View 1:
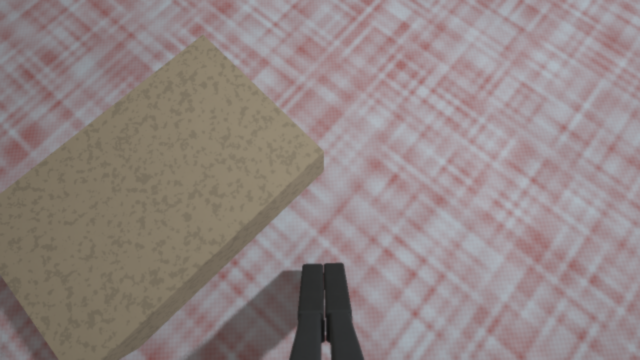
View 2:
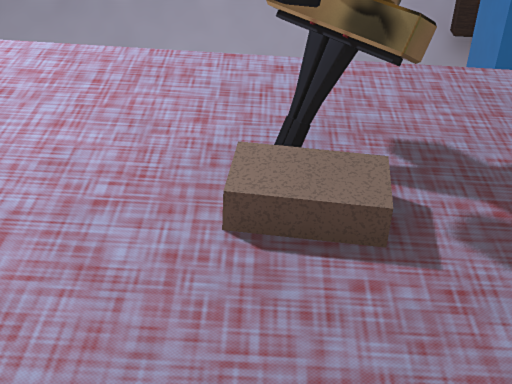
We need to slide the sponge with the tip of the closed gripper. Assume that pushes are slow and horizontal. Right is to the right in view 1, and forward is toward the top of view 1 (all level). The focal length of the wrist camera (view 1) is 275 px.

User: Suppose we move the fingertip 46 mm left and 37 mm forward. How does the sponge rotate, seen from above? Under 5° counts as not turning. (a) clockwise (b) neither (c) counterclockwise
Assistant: c
